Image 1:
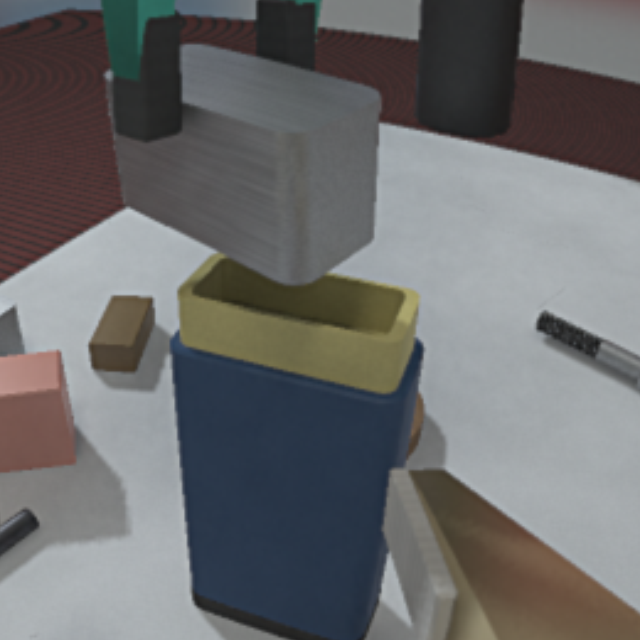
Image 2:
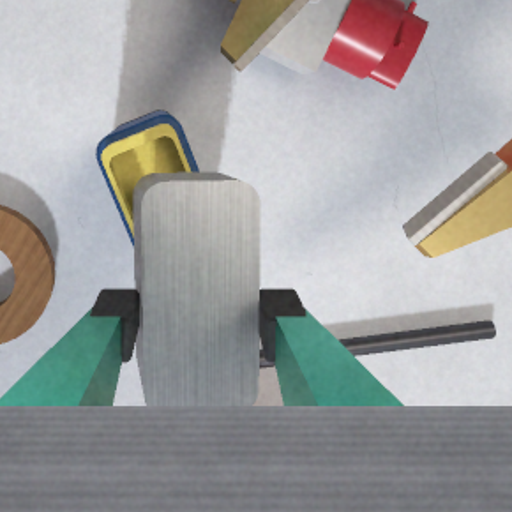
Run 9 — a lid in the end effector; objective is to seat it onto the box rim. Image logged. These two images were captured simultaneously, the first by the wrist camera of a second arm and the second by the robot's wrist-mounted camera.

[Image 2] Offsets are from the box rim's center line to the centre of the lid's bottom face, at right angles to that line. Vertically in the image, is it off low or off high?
Low
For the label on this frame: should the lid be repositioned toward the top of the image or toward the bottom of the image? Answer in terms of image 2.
Top
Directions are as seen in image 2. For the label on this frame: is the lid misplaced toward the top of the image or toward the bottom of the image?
Bottom
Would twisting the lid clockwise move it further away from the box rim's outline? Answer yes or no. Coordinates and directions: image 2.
Yes
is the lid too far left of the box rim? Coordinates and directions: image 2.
no
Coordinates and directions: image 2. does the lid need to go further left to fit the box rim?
yes
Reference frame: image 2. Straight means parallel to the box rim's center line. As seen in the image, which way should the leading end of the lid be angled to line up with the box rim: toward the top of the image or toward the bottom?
top
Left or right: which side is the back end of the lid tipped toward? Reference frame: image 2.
Right
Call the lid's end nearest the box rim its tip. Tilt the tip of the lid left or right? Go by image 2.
Right
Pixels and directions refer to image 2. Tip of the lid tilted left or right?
Left
